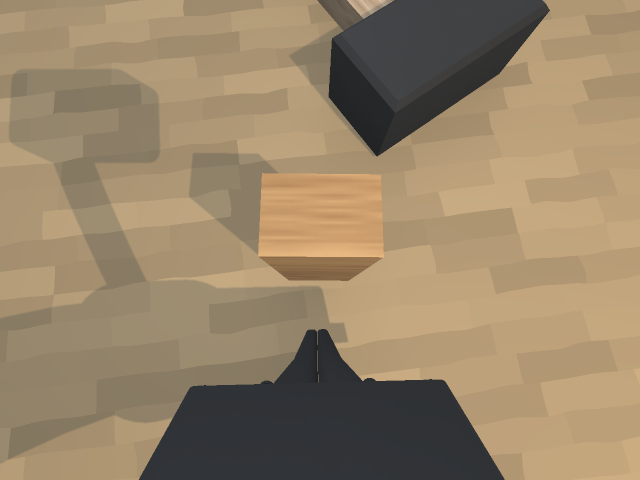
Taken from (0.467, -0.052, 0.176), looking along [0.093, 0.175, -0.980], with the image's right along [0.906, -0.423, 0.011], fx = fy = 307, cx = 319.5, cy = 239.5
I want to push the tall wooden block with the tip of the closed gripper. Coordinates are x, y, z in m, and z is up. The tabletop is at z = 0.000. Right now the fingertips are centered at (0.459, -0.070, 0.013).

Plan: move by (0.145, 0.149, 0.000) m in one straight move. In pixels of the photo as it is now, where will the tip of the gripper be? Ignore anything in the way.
(425, 18)

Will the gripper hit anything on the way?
Yes

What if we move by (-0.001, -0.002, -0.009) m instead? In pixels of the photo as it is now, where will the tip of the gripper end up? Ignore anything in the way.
(317, 344)

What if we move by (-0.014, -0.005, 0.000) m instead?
(296, 363)
